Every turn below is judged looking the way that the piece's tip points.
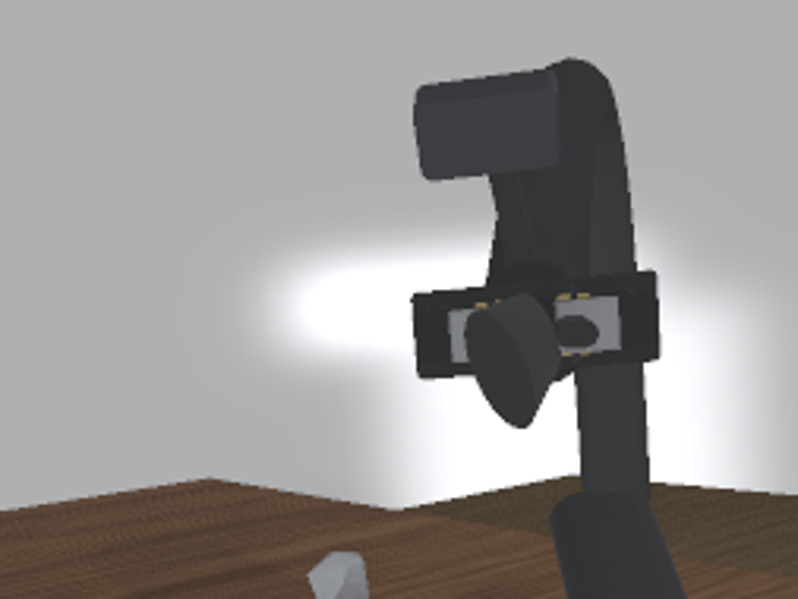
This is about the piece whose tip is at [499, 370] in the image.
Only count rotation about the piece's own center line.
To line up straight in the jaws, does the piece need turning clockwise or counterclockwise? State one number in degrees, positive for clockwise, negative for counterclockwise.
-20.0
